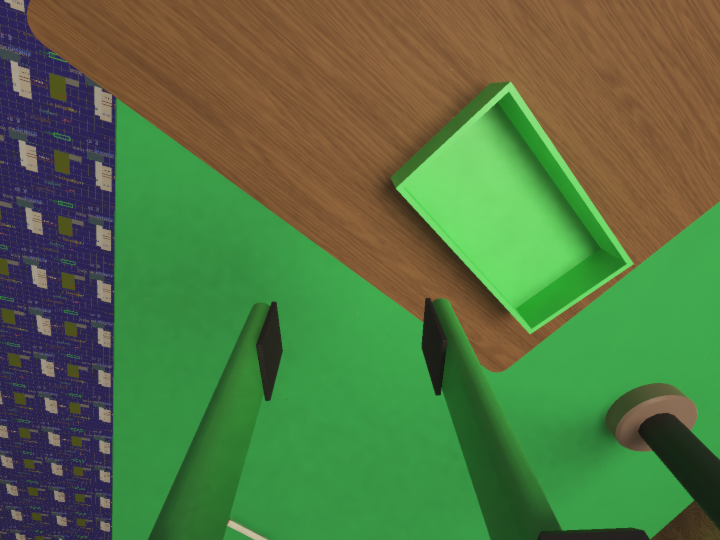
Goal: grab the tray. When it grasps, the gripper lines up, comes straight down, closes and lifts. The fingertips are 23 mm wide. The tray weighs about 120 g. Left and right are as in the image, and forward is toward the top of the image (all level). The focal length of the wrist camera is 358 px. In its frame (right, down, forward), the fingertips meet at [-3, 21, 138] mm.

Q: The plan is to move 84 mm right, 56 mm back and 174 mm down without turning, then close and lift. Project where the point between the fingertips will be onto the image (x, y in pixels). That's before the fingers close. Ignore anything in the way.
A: [444, 263]

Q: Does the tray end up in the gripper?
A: No

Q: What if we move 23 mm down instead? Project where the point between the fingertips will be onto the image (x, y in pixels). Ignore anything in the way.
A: [351, 295]

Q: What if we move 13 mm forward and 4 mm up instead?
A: [351, 301]
